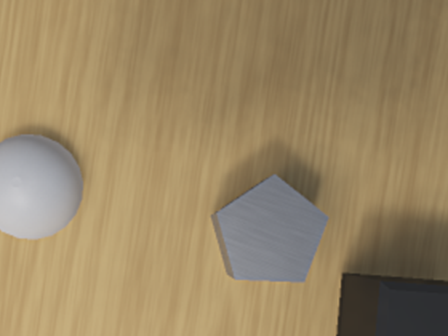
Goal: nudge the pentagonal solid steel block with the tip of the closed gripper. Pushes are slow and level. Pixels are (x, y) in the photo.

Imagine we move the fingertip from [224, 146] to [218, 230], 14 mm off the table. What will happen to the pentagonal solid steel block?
It slides, and turns counterclockwise by about 40° (seen from above).
